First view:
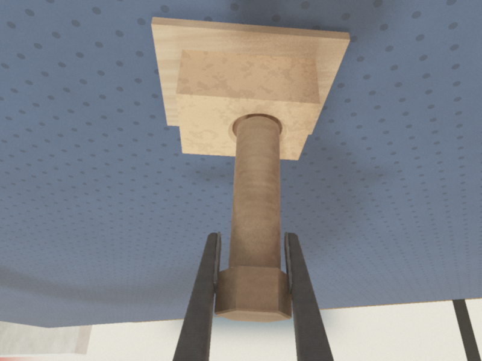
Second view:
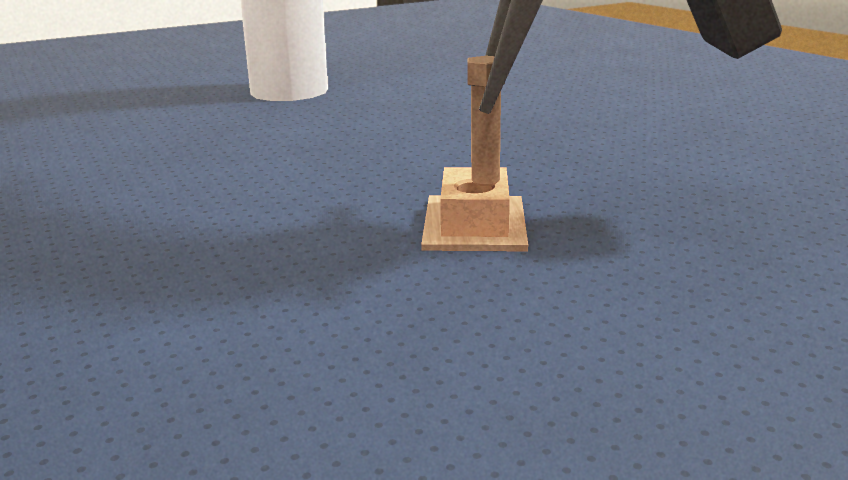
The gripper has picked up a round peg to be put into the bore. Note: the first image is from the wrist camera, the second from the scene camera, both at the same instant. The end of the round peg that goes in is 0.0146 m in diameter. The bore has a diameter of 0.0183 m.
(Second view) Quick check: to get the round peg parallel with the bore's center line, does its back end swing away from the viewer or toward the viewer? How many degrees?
toward, 1°

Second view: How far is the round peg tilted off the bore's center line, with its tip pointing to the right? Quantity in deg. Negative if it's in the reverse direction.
0

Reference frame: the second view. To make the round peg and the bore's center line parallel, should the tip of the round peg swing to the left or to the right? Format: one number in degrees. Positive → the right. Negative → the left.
0
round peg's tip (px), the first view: (258, 126)
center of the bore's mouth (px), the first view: (257, 132)
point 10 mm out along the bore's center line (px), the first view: (257, 155)
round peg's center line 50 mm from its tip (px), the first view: (254, 269)
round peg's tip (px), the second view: (485, 182)
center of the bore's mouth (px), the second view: (474, 185)
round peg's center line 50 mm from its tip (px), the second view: (486, 85)
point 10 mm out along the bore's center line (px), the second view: (474, 167)
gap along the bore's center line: 1.7 mm
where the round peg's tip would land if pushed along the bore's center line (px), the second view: (485, 185)
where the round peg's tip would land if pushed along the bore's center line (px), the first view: (258, 122)
